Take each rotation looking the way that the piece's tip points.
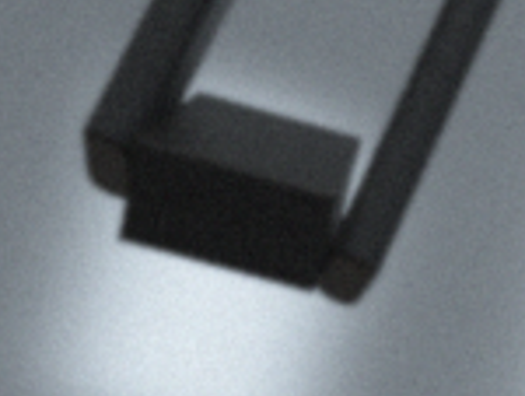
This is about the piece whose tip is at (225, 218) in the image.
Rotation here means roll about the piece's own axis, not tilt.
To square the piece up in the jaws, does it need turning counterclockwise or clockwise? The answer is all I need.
counterclockwise
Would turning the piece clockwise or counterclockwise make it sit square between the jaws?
counterclockwise
